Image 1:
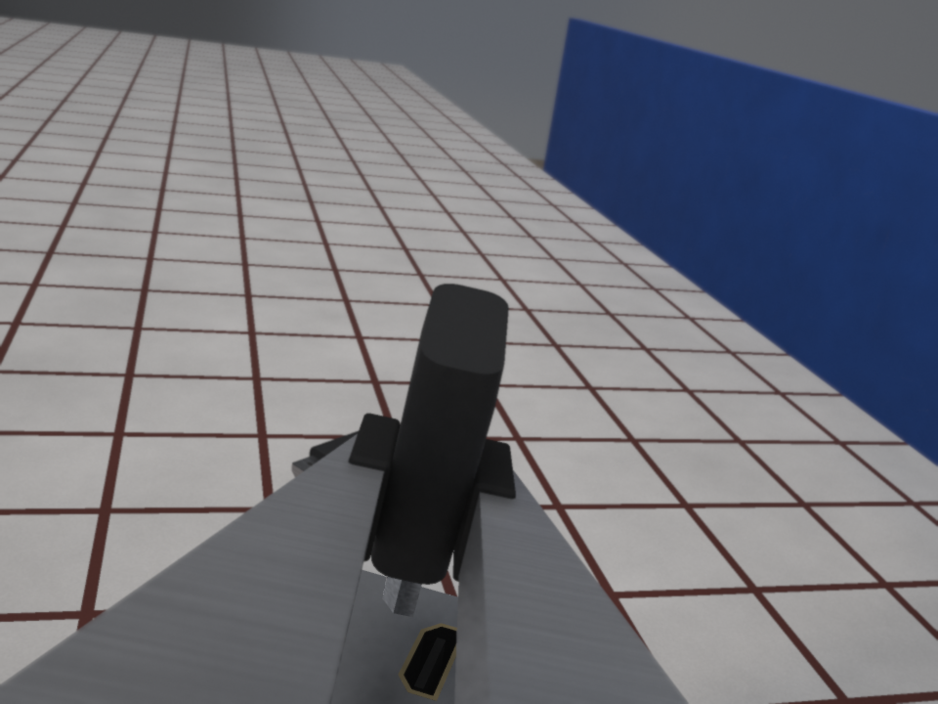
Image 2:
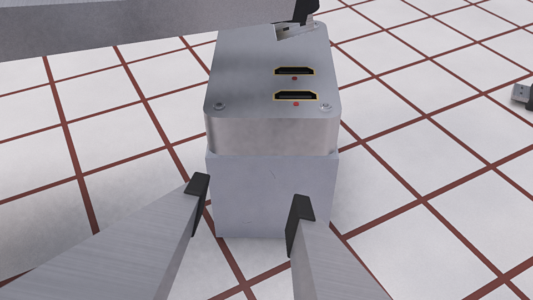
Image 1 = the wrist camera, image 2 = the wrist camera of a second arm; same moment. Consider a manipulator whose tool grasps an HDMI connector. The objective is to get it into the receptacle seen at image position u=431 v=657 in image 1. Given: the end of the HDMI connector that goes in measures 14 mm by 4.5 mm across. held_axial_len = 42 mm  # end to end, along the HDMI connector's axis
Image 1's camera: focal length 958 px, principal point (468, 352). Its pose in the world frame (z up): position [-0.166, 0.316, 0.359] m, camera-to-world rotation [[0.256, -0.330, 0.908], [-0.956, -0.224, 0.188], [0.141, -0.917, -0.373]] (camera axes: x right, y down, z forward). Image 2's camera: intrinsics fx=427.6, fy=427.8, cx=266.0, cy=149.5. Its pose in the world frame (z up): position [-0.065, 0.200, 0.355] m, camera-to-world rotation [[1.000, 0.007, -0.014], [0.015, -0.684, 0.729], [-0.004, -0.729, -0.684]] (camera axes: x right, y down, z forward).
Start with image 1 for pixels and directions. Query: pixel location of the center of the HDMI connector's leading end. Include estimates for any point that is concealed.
(403, 576)
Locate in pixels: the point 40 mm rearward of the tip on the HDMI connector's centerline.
(463, 340)
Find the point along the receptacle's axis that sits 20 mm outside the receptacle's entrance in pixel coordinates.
(449, 540)
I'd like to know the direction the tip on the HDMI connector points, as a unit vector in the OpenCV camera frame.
[-0.21, 0.81, 0.54]
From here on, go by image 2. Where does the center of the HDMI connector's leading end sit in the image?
(294, 33)
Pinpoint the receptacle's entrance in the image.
(294, 70)
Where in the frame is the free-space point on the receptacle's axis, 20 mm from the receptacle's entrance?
(296, 20)
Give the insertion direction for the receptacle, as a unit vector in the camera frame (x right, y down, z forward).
[0.00, 0.73, 0.68]
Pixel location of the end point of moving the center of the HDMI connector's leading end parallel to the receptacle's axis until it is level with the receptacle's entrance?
(293, 62)
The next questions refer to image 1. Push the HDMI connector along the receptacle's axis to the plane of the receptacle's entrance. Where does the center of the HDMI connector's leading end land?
(393, 647)
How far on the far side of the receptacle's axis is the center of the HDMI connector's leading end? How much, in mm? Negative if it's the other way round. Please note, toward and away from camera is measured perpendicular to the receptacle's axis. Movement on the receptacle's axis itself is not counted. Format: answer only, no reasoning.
+1.0
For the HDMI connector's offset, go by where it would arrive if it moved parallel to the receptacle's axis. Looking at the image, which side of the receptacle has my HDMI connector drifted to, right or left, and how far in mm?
Left, 5.6 mm
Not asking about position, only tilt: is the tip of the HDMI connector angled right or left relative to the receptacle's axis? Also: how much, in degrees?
Left, 5°
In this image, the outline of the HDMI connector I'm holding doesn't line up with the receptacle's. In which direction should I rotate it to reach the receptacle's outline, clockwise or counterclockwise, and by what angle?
Clockwise, 13°.
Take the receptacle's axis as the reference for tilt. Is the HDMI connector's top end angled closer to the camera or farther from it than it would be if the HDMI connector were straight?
It's angled closer to the camera.
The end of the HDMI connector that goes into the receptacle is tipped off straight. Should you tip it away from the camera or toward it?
toward
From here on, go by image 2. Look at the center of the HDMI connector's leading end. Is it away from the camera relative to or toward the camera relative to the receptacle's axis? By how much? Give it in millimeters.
Away, 5.7 mm
